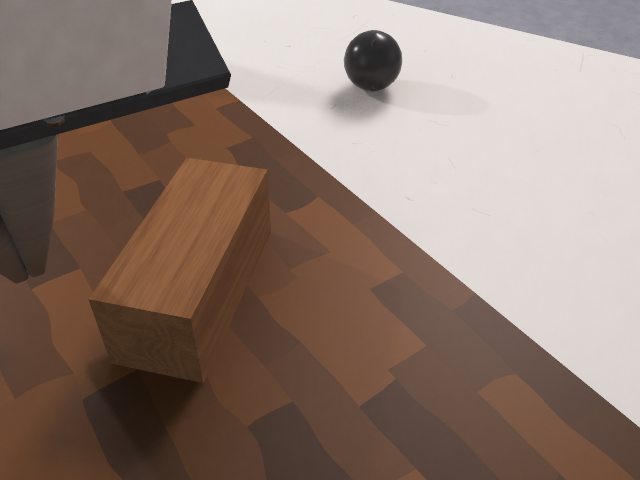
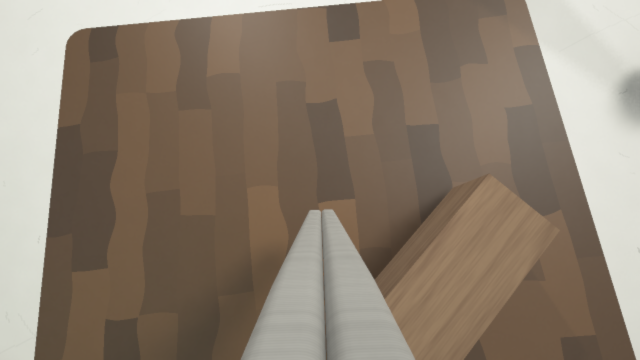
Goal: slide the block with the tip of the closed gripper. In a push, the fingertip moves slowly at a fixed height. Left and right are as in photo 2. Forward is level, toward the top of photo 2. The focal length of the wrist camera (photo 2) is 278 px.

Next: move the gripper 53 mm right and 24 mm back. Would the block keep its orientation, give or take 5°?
No.

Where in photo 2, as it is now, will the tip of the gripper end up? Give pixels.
[454, 281]

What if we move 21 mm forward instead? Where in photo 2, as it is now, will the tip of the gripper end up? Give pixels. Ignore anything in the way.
[321, 171]
